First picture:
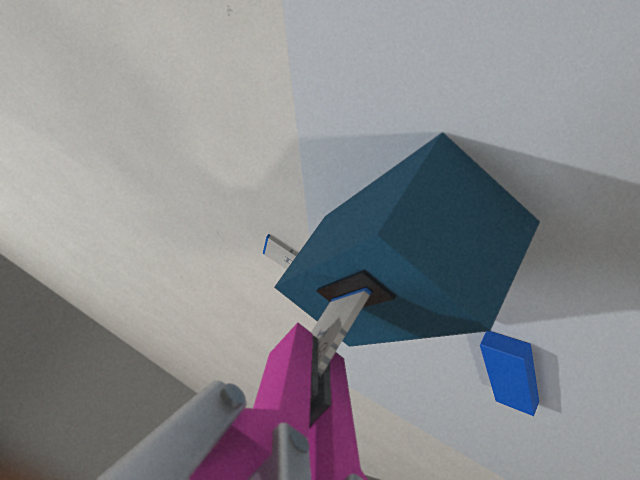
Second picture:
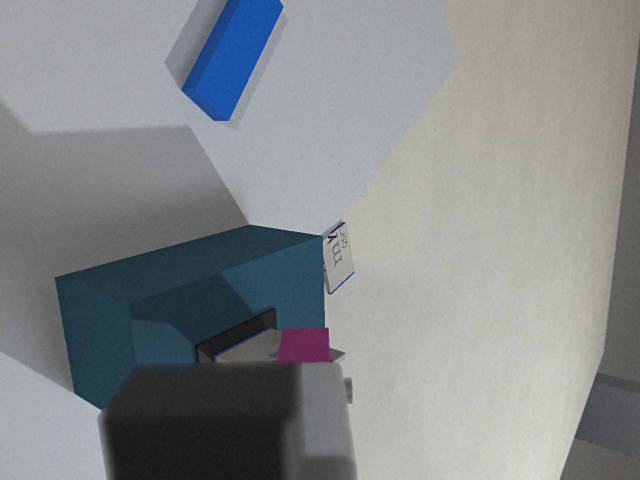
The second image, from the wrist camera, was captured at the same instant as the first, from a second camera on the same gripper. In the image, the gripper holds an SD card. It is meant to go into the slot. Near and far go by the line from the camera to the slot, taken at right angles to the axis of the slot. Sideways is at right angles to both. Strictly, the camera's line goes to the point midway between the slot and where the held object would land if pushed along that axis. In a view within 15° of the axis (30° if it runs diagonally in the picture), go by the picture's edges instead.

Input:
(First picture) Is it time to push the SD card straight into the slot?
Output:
Yes. It's lined up and straight, so push it straight in.
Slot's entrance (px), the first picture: (351, 294)
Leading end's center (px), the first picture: (350, 295)
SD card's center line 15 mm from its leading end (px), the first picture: (326, 334)
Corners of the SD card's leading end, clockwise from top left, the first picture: (332, 298), (366, 287), (372, 291), (337, 302)
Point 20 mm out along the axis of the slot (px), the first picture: (318, 348)
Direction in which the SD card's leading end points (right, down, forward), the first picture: [0.52, -0.74, 0.43]
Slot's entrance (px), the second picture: (241, 343)
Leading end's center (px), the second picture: (242, 343)
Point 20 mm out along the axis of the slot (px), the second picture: (289, 360)
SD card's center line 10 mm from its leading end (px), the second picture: (265, 352)
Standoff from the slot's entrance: 0.2 mm
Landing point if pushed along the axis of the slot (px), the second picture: (241, 343)
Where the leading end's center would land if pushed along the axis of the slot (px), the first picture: (351, 294)
